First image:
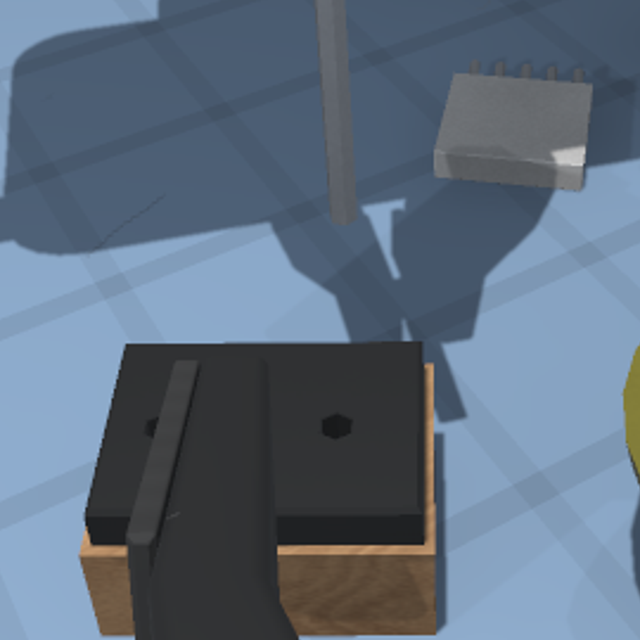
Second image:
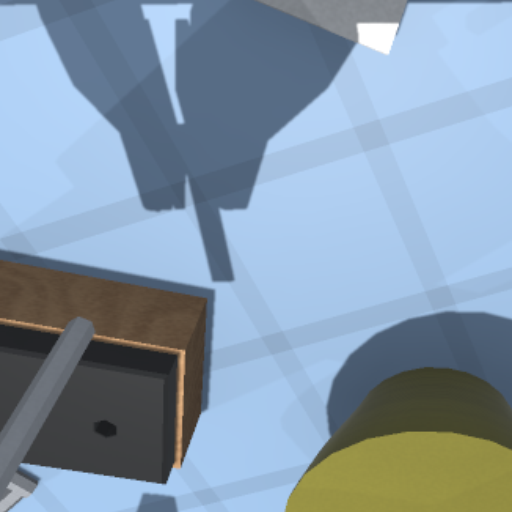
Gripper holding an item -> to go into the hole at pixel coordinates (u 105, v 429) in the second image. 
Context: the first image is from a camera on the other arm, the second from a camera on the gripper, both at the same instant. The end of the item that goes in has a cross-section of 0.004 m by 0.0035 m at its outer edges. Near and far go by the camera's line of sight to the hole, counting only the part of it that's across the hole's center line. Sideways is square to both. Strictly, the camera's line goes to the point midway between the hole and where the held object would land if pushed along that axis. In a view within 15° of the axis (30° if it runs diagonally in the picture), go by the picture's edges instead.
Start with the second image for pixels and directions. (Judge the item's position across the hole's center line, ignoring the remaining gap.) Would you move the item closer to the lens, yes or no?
No
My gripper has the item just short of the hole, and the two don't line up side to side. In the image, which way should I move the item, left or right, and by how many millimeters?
Right, 11 mm
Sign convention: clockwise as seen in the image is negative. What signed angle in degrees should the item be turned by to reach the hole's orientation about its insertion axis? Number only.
-14.0
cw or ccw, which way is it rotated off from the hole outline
ccw
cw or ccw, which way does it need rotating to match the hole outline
cw
